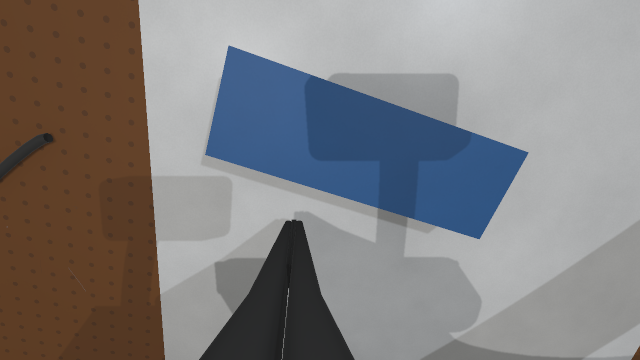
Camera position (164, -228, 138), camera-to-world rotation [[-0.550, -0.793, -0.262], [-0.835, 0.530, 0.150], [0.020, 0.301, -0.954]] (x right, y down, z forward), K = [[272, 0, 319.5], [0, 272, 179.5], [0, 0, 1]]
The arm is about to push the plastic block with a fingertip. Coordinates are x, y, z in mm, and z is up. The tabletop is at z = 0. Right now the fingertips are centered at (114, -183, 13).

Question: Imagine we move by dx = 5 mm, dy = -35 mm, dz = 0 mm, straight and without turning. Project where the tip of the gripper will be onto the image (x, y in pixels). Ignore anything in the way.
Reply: (347, 185)

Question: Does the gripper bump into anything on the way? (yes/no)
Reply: yes

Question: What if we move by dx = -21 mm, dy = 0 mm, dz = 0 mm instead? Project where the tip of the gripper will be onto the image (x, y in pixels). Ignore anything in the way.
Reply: (316, 259)

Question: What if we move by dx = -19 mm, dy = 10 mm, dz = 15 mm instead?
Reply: (298, 285)
